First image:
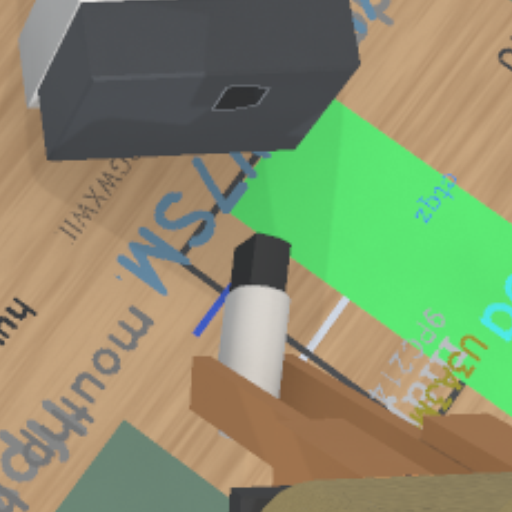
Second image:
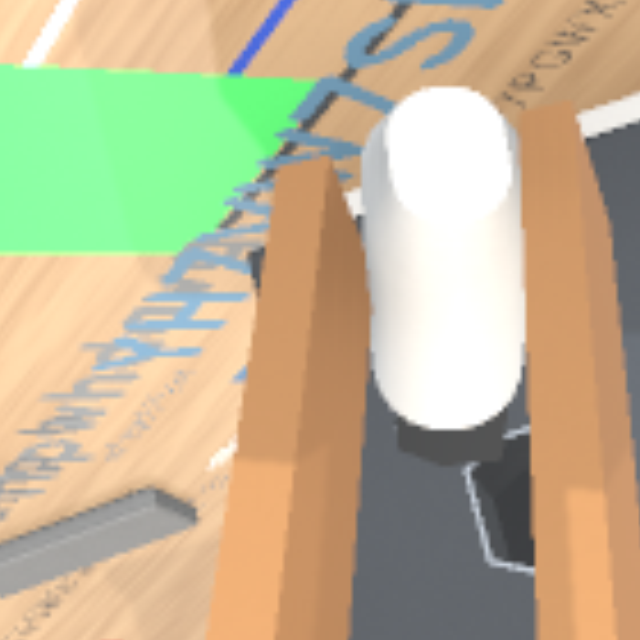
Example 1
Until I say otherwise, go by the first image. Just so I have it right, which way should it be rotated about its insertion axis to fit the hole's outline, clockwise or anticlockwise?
Anticlockwise
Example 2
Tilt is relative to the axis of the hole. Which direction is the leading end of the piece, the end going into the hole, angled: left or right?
right
